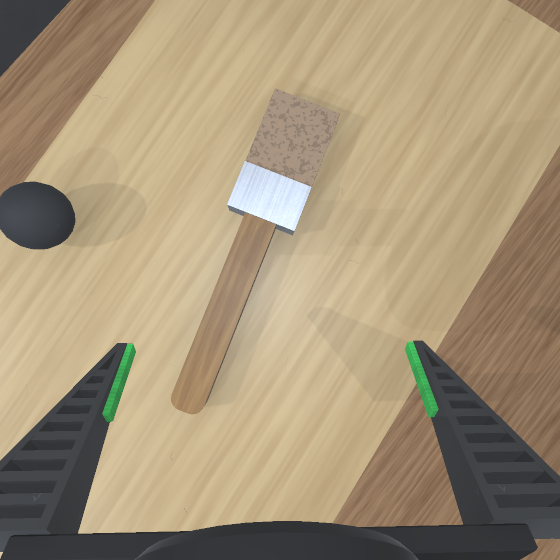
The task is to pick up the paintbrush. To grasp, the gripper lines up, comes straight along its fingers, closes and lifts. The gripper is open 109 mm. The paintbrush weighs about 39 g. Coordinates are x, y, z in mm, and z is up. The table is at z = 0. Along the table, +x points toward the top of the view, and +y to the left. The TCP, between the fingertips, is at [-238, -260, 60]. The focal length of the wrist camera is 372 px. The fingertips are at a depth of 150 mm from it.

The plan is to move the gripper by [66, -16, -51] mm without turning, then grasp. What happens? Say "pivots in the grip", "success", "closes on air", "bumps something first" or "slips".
success
